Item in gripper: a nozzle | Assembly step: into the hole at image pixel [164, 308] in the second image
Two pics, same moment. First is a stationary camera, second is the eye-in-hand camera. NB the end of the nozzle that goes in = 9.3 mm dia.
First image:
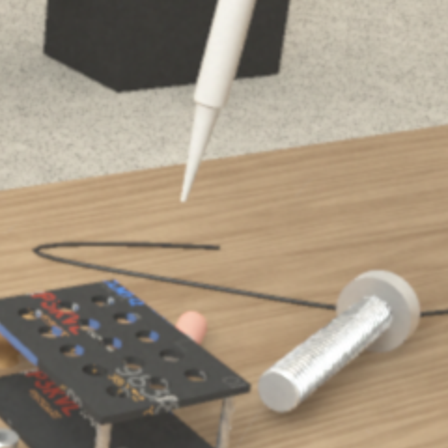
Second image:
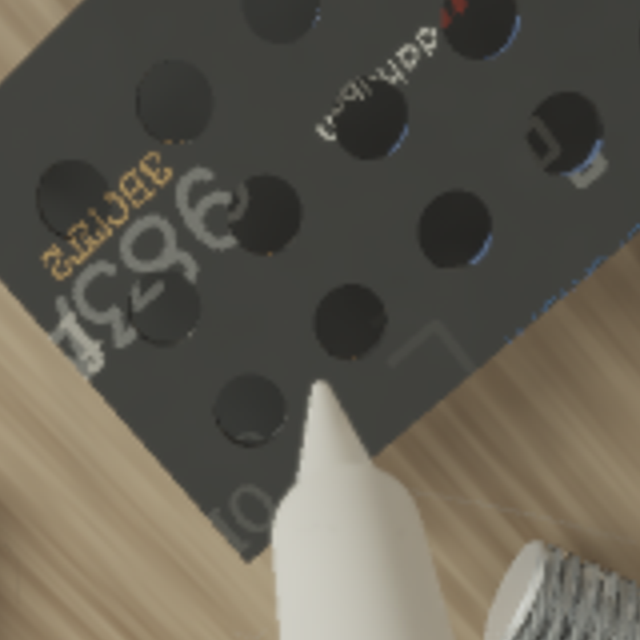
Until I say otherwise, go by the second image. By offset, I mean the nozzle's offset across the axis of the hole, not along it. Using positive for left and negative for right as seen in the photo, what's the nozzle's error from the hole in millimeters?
-19.2 mm
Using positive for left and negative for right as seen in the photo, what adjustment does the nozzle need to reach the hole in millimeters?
+19.2 mm
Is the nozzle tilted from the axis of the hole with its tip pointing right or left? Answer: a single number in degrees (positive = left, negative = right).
1.5
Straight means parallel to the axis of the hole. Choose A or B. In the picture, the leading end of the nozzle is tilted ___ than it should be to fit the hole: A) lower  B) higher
B
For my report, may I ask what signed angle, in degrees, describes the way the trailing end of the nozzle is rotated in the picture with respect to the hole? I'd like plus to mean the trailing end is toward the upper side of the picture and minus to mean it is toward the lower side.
-7.2°
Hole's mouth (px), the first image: [158, 383]
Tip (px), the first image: [183, 200]
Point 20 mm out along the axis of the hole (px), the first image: [164, 337]
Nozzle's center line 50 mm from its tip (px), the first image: [217, 74]
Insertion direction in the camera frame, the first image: [-0.08, 0.88, 0.46]
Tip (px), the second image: [320, 391]
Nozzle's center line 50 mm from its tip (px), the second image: [355, 585]
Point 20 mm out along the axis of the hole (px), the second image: [156, 329]
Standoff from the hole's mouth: 68.8 mm
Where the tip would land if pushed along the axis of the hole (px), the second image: [304, 303]
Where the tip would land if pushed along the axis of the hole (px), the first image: [163, 360]
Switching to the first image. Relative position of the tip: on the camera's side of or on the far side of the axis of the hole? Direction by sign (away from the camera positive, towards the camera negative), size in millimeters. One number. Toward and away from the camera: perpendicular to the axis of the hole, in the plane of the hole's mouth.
19.2
